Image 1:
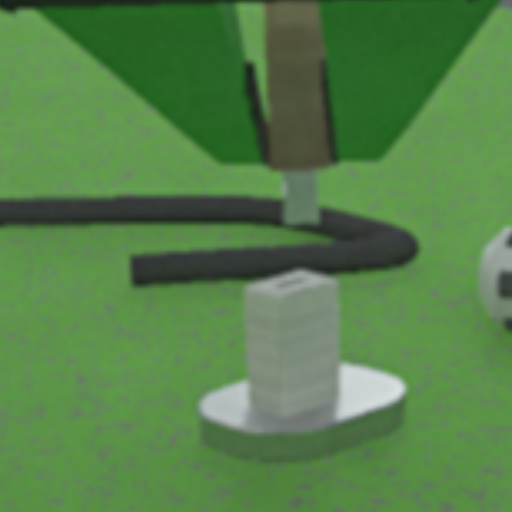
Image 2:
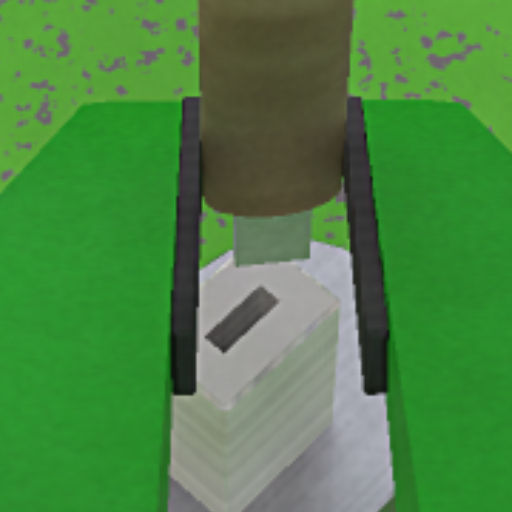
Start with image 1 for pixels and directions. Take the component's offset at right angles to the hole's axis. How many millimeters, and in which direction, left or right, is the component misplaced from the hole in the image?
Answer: 2 mm, right
